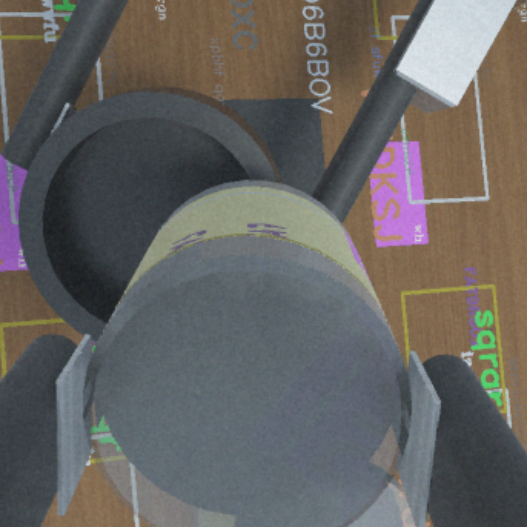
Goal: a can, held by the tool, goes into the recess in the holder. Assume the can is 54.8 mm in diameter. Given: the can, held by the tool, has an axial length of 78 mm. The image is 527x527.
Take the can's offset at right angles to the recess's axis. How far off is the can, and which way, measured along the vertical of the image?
10 mm toward the bottom
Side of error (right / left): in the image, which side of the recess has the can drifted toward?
Right
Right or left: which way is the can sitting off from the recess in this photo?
right
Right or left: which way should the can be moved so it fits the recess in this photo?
left
